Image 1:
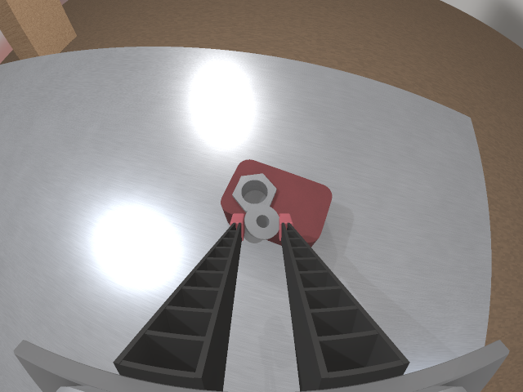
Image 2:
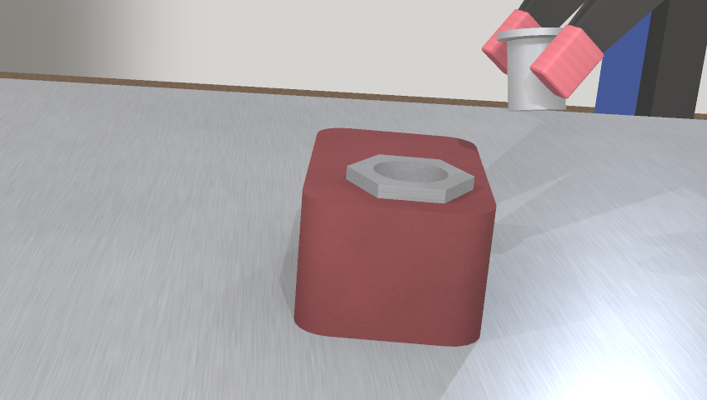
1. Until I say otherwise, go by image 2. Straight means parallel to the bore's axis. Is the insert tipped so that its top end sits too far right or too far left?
left

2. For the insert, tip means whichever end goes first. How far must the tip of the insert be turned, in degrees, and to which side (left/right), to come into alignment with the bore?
8 degrees, left

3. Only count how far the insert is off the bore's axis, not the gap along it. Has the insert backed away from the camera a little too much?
Yes

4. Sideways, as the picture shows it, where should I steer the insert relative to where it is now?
Further left

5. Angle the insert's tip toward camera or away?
away
